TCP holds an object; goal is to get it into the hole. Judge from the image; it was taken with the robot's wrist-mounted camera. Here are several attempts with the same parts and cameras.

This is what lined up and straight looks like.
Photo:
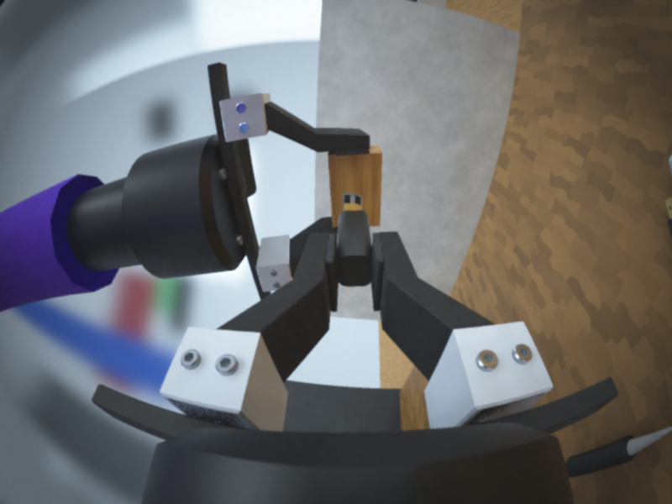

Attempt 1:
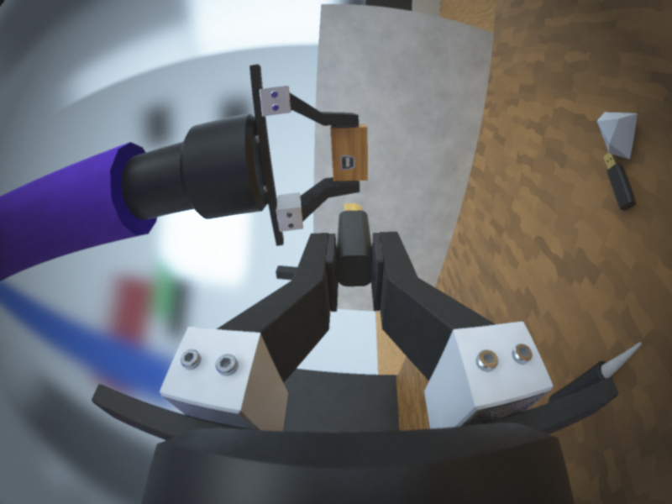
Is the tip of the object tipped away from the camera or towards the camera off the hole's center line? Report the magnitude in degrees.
1° towards
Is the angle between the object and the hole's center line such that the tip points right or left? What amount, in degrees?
1° right
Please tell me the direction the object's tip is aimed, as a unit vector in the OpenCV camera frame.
[0.02, -0.59, 0.81]
